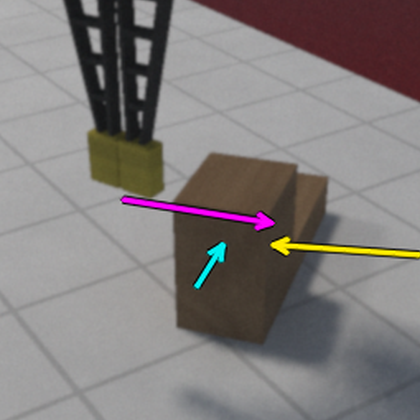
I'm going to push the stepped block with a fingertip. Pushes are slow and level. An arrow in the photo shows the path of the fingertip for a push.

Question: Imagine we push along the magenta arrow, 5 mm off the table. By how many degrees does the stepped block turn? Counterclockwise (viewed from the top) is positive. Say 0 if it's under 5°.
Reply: -25
